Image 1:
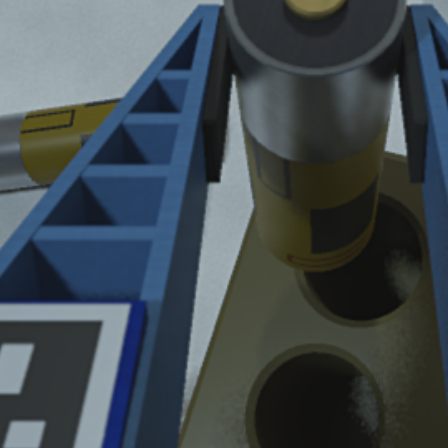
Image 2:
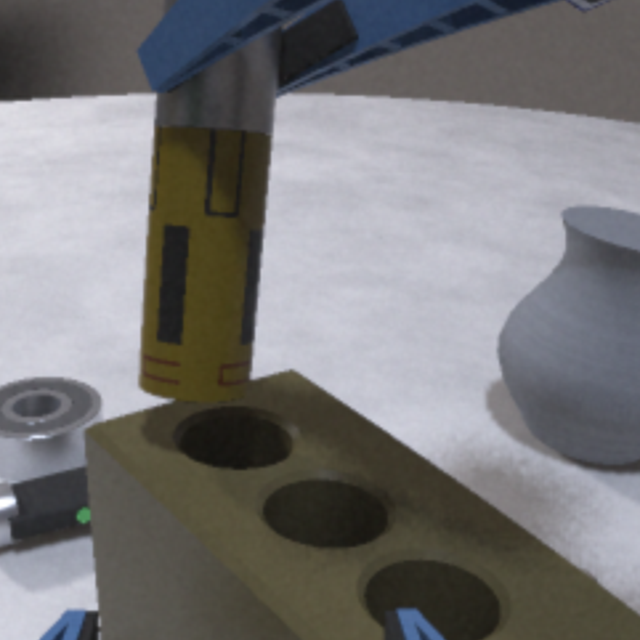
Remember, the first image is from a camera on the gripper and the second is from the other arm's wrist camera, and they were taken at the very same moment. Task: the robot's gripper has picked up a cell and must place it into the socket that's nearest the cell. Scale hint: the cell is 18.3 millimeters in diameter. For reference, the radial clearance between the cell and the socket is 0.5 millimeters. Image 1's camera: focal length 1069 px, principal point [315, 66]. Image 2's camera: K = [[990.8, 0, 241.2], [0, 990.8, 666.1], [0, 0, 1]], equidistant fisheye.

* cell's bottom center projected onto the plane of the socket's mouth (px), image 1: [327, 227]
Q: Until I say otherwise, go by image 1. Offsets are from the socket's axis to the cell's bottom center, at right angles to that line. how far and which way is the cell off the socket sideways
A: 5.3 mm left
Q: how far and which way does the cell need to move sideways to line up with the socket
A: 5.3 mm right
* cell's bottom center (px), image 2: [193, 389]
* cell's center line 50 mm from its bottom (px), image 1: [315, 63]
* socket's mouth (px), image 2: [237, 436]
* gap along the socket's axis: 9.2 mm
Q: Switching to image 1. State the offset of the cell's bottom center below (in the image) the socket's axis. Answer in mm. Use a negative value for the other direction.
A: -5.1
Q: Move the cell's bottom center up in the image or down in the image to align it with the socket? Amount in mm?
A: down, 5.1 mm
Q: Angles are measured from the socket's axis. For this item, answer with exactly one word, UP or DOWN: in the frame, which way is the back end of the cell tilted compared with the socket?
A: UP
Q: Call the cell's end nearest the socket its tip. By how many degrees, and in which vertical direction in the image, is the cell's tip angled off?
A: 6° down
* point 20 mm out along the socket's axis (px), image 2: [240, 328]
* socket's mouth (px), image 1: [360, 257]
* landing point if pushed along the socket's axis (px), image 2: [193, 437]
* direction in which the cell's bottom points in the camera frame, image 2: [-0.08, 0.87, 0.49]
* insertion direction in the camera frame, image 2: [-0.03, 0.73, 0.68]
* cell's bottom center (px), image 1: [315, 214]
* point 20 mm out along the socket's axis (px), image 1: [335, 230]
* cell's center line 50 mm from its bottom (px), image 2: [217, 85]
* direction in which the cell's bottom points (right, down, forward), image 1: [0.00, 0.46, 0.89]
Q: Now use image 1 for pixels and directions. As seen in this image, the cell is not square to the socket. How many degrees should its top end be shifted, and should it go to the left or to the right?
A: 12 degrees, to the left
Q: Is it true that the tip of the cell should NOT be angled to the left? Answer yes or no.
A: yes
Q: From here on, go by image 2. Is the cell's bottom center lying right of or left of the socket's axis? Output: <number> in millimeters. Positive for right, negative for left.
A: -7.3
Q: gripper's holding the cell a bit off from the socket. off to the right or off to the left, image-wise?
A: to the left
